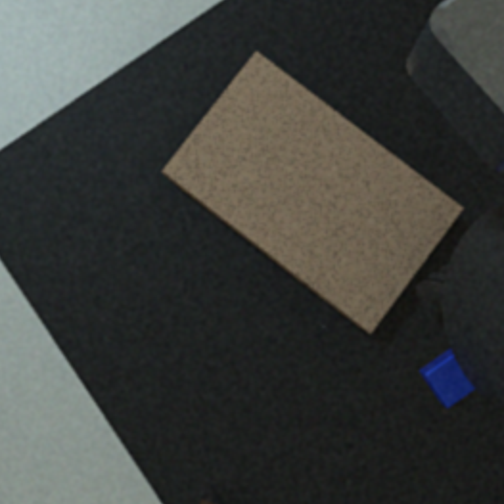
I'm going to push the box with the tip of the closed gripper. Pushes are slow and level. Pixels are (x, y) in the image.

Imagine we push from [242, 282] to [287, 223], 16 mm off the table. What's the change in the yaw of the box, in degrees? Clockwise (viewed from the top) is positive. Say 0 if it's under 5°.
0
